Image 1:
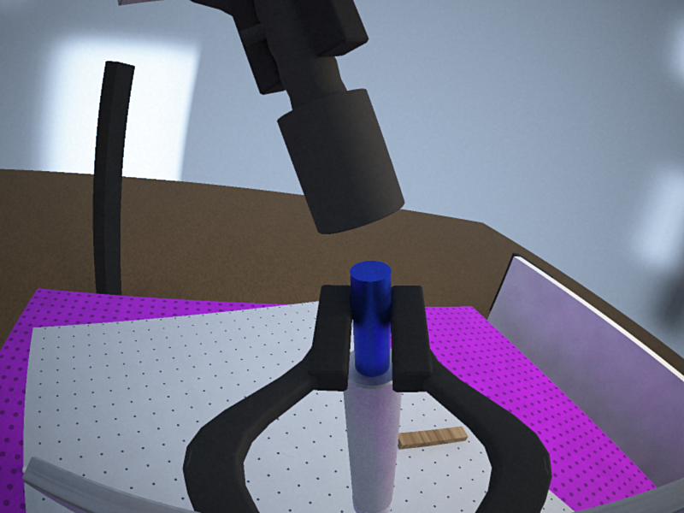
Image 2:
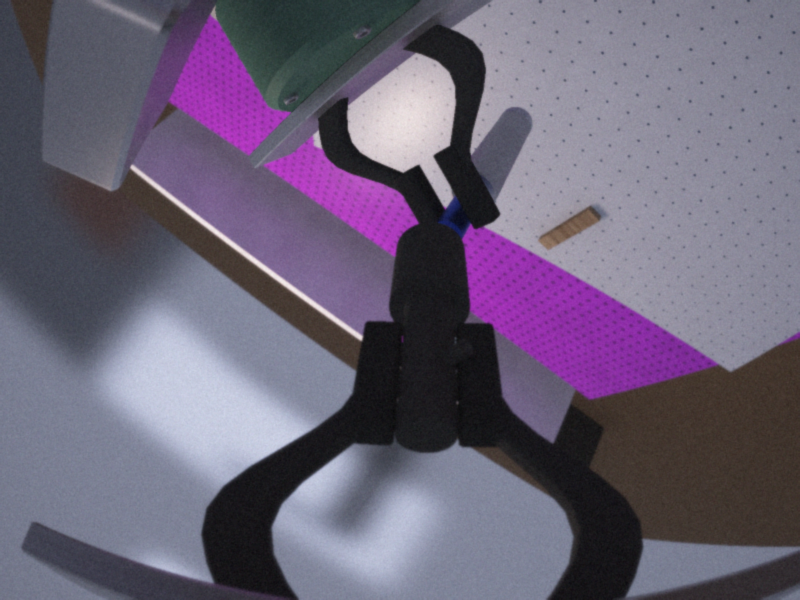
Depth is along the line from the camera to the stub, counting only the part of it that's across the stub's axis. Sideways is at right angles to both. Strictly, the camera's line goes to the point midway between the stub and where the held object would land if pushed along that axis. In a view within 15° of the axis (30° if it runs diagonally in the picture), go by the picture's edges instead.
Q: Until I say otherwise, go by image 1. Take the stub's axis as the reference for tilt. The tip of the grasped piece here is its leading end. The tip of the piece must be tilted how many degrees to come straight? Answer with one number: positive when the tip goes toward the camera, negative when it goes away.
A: -11°
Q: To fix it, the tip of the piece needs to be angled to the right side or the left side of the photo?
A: It needs to be angled to the left side.
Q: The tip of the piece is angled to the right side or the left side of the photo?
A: It is angled to the right side.
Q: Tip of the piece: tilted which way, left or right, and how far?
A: 17° to the right
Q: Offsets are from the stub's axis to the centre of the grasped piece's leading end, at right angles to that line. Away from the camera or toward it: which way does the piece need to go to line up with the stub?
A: away
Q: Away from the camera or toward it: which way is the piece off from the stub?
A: toward
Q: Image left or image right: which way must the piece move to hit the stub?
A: Image right
